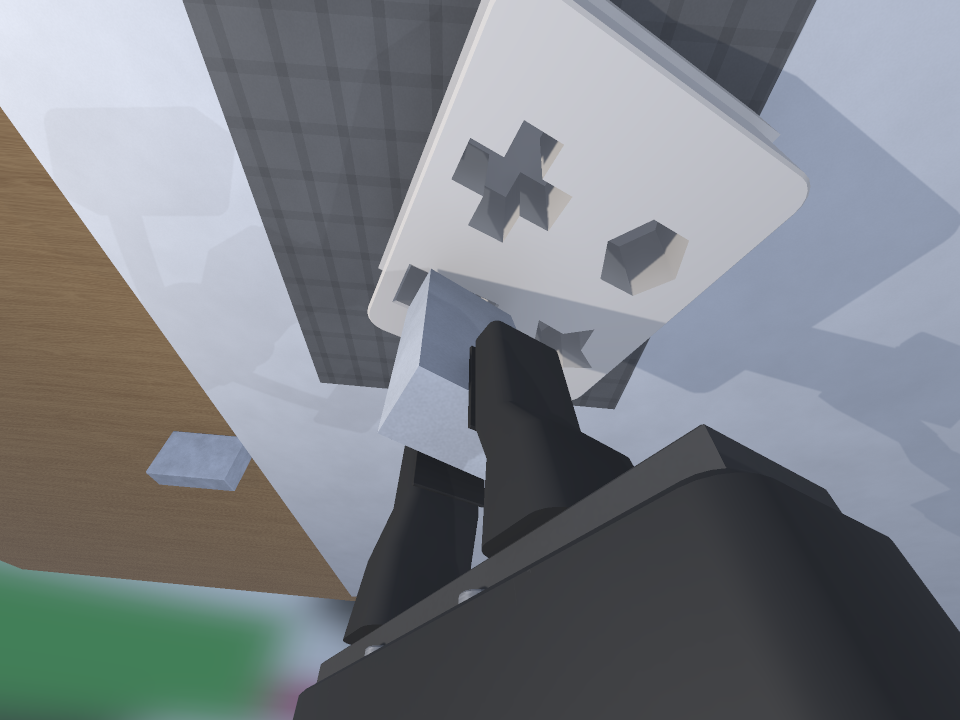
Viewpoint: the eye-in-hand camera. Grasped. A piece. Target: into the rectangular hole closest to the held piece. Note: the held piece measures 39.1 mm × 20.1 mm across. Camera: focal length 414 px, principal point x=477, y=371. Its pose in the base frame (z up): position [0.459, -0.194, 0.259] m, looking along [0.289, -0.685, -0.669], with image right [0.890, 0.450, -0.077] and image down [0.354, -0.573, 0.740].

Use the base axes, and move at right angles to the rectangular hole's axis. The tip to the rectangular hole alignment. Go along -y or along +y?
-y
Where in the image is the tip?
x=459, y=312
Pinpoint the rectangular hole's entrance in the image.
x=445, y=303
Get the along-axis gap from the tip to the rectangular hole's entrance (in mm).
6.7 mm
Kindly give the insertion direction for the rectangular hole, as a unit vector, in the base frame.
[0.00, 0.00, -1.00]
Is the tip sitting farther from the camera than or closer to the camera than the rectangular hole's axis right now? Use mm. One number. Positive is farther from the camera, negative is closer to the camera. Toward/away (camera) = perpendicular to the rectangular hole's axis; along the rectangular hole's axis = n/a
-2.2
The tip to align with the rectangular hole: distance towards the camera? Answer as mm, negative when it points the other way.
-2.2
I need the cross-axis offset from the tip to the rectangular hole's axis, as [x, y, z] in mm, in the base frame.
[-6.0, -4.0, 0.0]
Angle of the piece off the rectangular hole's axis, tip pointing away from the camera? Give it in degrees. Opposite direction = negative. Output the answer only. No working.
22
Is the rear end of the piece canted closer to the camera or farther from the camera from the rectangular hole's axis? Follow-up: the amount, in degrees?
Closer, 22°
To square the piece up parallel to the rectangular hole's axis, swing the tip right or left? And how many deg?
Right, 4°
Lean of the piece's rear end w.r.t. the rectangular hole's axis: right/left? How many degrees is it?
Right, 4°
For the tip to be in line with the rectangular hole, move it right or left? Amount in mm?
Left, 6.9 mm
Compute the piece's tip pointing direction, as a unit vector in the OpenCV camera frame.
[-0.07, -0.46, 0.89]
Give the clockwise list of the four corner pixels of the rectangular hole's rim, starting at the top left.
x=410, y=266, x=496, y=305, x=475, y=335, x=394, y=301
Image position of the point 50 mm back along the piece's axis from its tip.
x=464, y=364
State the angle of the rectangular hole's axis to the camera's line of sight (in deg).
40°
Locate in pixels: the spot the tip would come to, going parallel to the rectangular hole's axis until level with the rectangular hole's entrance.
x=461, y=302
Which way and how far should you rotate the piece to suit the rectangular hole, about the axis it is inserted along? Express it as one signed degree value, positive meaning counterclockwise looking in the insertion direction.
+5°
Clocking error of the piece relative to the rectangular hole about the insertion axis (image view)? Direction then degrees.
CW 5 deg
